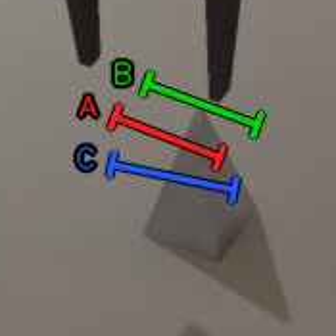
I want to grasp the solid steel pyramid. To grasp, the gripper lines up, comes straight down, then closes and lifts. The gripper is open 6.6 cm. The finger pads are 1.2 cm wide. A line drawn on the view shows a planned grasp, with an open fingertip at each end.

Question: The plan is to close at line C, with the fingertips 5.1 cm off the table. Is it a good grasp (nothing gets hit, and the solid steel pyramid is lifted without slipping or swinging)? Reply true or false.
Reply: false
